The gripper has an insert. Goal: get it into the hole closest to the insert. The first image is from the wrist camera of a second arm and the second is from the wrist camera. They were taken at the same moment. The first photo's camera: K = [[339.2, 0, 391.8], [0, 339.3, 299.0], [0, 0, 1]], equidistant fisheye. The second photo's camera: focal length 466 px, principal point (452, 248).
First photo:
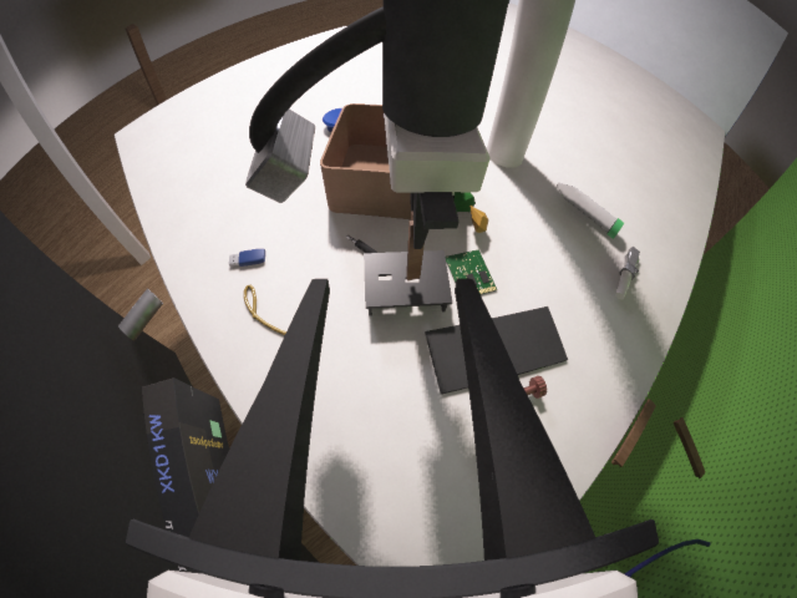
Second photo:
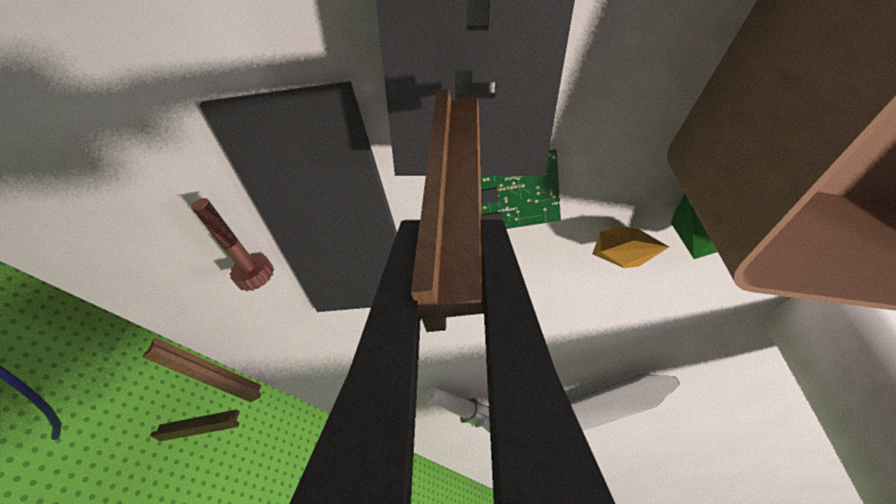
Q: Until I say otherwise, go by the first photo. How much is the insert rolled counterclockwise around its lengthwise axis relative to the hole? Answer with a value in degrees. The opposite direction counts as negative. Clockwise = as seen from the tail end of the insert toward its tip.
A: 11
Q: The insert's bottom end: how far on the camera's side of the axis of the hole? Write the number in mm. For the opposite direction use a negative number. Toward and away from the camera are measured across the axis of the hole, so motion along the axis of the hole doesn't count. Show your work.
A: The first photo: tip at (412, 274), hole at (412, 275)
The second photo: tip at (458, 105), hole at (475, 90)
Let g be the gap along the axis, d the offset away from the first photo's camera, and s the offset to the right in the first photo
s ≈ -0.3 mm
In the first photo it looks 1.5 mm out along the axis: 0.52 g + 0.86 d = 1.5
In the second photo it looks -5.0 mm across the axis (right is positive): 0.95 d - 0.31 s = -5.0
Solving: g = 11.8 mm, d = -5.4 mm
So: 5.4
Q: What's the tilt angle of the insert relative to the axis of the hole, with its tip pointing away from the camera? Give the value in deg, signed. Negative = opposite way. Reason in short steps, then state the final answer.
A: Tip at (412, 274)
30 mm back along its center line: (413, 255)
If it were straight, that would be at (414, 254)
The difference has a component of 1.2 px closer to the camera
At about 1.07 px/mm, that's 1.2 / 1.07 = 1.1 mm
Its tail end leans asin(1.1 / 30) = 2° that way, so its tip points farther from the camera
So: 2
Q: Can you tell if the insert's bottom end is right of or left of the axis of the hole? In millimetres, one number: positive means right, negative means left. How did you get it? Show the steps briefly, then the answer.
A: Tip at (412, 274), hole at (412, 275)
Gap along the axis ≈ 11.9 mm
Pushed straight in, it lands at (411, 281)
Its miss has a component of 0.3 px left
Scale that way ≈ 1.14 px/mm
Offset = 0.3 / 1.14 = 0.3 mm
So: -0.3
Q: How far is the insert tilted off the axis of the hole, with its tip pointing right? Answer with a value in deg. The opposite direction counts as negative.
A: 2
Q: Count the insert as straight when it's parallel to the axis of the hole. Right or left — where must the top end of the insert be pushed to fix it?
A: It must be pushed to the right.
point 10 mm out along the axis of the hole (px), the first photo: (412, 269)
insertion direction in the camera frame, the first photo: [-0.02, 0.45, 0.89]
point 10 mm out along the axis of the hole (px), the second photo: (476, 106)
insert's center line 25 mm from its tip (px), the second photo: (457, 151)
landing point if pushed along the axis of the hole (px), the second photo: (458, 86)
